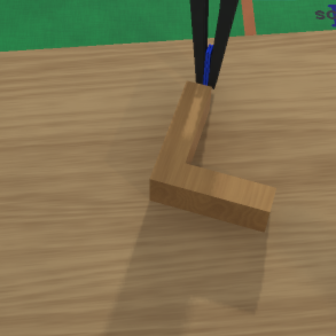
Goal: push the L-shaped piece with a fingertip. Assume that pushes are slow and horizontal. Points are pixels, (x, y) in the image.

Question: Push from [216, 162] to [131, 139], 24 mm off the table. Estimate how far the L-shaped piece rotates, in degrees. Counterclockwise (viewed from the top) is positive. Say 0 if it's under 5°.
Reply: 0
